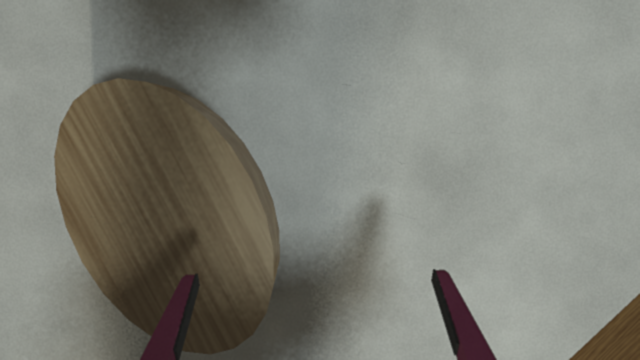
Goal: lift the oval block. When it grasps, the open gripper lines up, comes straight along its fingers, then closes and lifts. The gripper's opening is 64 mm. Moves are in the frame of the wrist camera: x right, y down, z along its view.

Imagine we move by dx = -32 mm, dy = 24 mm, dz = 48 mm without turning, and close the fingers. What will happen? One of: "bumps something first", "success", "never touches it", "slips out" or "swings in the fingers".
slips out

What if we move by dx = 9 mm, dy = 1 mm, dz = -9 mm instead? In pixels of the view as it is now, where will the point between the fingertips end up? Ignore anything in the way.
(351, 286)

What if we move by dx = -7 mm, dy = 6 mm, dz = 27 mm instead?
(294, 277)

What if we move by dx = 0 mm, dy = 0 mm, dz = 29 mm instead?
(316, 259)

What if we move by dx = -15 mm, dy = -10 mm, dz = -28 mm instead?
(245, 258)
